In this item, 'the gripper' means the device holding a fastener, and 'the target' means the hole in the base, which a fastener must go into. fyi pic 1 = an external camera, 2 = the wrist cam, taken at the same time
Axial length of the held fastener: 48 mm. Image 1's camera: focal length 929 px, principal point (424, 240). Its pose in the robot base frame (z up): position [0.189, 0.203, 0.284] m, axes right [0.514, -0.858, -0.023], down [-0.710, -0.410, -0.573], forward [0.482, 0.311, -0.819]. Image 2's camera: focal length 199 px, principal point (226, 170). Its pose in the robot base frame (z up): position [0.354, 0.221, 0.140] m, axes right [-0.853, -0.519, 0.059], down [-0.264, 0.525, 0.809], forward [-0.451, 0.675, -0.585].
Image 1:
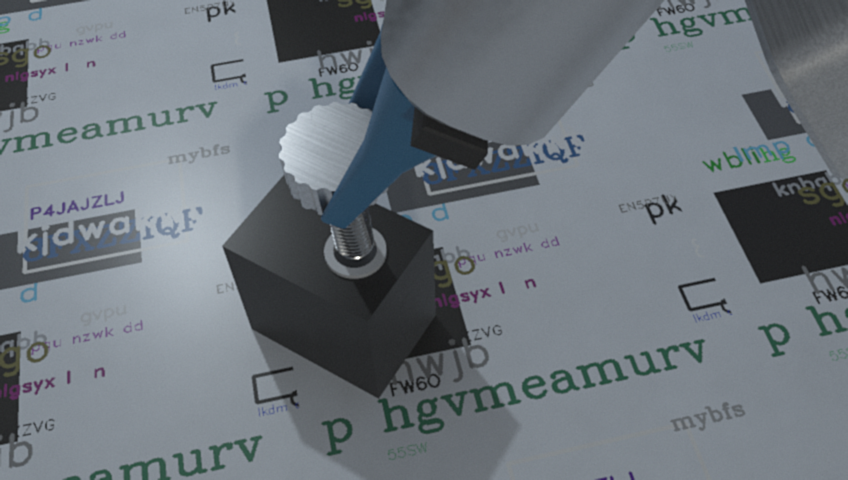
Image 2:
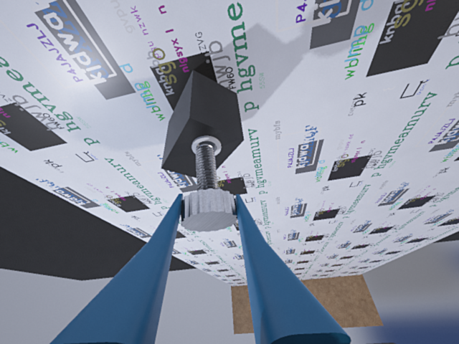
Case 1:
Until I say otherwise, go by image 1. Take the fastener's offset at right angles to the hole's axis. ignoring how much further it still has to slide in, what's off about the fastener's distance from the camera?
it's too far

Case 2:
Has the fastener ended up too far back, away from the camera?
Yes

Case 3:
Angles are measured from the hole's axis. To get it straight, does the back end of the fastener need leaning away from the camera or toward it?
Away from the camera

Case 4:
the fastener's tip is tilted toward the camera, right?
no

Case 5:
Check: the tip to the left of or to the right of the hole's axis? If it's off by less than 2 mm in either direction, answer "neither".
neither

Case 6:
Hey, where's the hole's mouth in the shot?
(355, 249)

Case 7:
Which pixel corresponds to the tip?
(355, 243)

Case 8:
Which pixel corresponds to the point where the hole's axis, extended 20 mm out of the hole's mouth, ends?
(349, 209)

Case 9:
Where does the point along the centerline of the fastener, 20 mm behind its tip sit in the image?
(347, 206)

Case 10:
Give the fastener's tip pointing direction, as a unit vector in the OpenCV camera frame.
[0.05, 0.53, 0.85]

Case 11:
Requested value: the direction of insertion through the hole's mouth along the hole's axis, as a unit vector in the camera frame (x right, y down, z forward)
[0.02, 0.57, 0.82]

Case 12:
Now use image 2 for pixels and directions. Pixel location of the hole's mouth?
(206, 148)

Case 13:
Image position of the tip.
(204, 150)

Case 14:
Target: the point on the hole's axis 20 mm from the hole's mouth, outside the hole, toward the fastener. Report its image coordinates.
(206, 173)

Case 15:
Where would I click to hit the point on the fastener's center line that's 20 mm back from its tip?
(206, 176)

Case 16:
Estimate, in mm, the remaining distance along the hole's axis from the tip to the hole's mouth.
2 mm

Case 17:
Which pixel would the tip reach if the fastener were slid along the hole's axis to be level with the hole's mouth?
(204, 148)

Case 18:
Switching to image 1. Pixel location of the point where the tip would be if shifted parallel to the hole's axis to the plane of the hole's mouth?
(355, 246)

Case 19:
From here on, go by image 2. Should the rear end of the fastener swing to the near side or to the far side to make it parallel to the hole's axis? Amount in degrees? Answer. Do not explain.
1° to the near side

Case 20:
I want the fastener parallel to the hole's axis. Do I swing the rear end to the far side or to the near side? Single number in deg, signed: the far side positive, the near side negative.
-1
